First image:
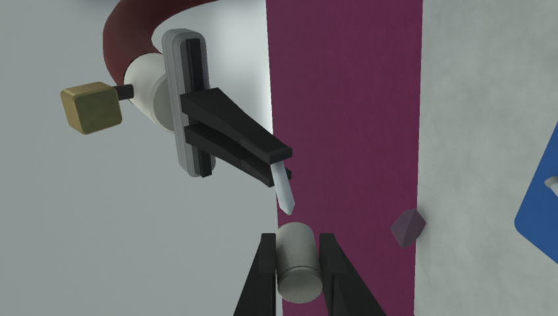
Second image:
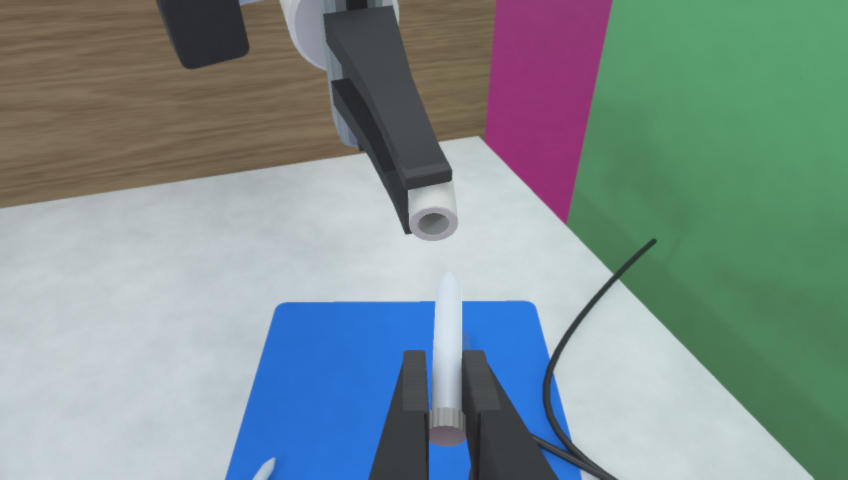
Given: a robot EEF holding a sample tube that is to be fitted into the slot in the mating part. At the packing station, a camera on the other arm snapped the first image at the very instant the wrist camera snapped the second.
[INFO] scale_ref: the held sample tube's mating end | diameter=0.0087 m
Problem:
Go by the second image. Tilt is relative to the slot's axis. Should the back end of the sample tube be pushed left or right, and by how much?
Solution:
Right, 5°
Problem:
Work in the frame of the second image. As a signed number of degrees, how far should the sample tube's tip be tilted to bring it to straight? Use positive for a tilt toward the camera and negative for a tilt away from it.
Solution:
+6°
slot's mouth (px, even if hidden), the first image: (293,237)
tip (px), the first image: (289,213)
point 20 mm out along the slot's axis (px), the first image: (290,212)
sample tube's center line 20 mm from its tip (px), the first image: (283,190)
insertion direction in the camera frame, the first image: [0.05, 0.47, -0.88]
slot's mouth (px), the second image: (433,224)
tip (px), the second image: (449,274)
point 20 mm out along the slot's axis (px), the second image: (436,264)
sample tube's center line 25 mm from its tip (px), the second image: (448,330)
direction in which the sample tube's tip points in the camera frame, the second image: [0.06, -0.66, 0.75]
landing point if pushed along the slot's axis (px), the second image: (444,224)
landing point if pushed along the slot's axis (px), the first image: (293,244)
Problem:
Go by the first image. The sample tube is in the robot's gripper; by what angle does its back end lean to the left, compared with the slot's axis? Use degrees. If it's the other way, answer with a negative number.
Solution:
5
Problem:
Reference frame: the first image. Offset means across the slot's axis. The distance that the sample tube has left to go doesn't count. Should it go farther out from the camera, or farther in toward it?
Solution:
Farther in toward the camera, 4.0 mm.
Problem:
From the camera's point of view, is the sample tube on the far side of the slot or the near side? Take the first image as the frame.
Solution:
The far side
